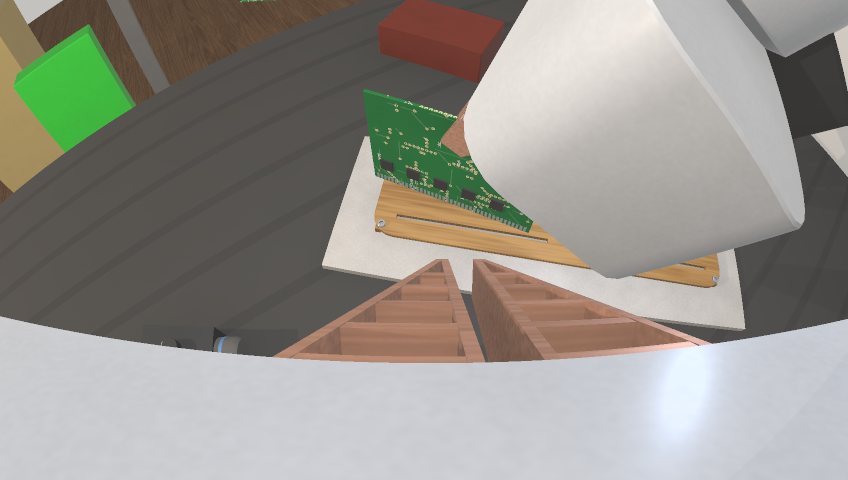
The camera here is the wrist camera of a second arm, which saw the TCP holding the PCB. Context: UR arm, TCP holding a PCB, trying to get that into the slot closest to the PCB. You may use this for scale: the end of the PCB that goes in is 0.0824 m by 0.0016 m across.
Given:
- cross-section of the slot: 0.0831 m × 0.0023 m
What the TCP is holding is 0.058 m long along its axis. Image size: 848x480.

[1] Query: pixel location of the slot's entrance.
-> (472,228)
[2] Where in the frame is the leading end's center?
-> (450,202)
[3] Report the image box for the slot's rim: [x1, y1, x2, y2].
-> [398, 214, 545, 242]
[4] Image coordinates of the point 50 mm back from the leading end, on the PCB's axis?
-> (456,131)
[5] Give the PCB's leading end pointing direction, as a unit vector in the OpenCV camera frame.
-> [0.00, 0.49, 0.87]
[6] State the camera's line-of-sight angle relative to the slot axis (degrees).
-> 31°
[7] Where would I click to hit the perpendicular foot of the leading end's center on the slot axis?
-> (477,206)
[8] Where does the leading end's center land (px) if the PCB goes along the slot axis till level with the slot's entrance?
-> (447,223)
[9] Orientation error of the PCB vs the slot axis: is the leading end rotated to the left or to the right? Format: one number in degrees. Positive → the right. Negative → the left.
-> 1
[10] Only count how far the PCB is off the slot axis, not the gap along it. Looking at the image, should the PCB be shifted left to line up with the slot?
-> No
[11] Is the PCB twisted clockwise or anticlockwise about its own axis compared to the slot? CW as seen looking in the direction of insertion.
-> Clockwise
